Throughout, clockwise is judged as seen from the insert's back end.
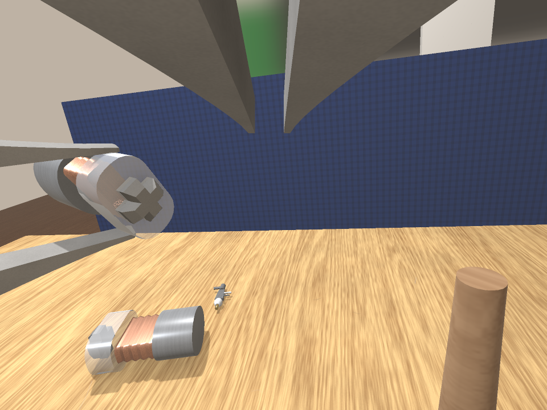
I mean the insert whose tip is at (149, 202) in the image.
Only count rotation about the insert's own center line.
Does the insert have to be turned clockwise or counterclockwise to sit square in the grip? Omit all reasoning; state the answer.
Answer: counterclockwise
